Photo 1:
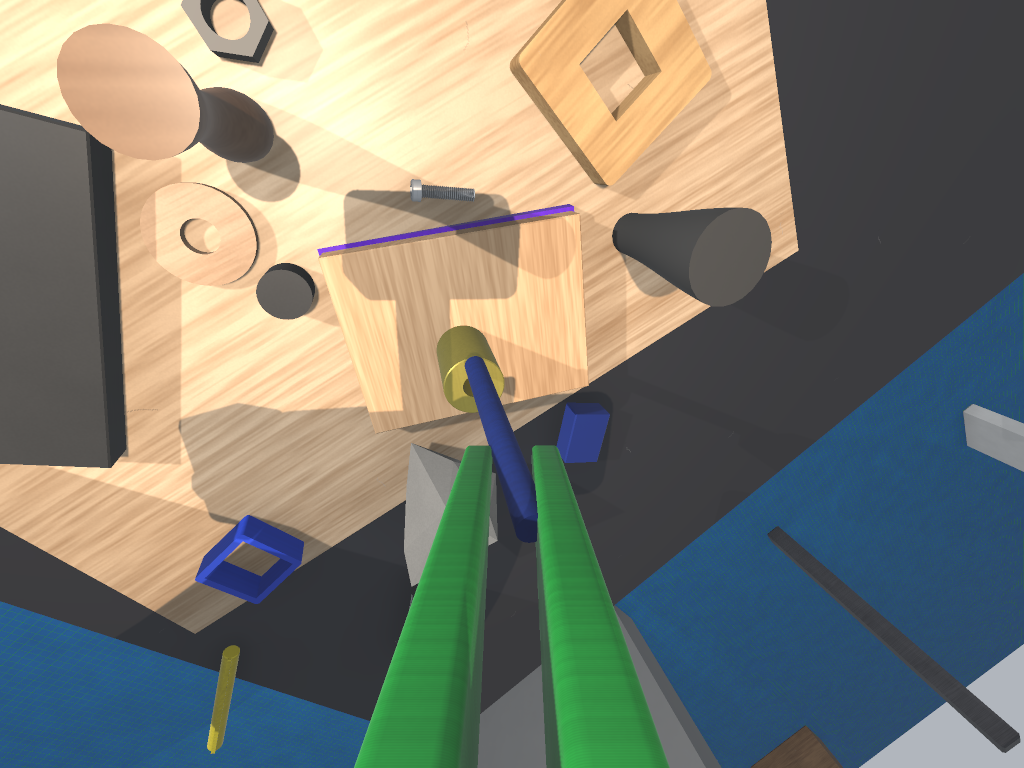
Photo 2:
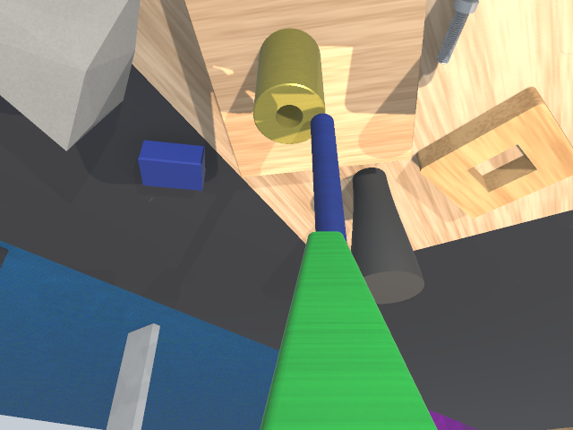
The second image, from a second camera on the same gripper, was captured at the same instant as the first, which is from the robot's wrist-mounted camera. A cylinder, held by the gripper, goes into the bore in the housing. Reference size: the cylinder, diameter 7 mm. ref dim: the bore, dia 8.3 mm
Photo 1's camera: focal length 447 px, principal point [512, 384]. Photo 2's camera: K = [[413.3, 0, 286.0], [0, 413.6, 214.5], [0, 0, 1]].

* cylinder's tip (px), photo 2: [322, 123]
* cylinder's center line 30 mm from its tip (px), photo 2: [327, 196]
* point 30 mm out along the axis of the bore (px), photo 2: [288, 186]
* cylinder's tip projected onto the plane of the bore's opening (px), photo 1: [473, 361]
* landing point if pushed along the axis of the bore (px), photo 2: [321, 116]
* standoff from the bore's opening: 3.6 mm
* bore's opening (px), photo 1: [474, 386]
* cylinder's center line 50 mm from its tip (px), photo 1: [504, 448]
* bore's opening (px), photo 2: [289, 116]
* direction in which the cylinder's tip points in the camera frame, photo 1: [-0.22, -0.44, 0.87]
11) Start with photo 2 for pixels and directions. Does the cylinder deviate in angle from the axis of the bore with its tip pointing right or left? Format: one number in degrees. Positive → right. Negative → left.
0
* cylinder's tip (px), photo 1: [474, 365]
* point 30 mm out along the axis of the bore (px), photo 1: [489, 431]
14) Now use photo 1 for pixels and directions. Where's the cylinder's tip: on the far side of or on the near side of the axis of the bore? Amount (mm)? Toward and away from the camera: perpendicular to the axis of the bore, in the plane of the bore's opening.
near side, 9.5 mm
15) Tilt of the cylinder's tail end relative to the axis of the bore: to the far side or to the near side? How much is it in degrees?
0°
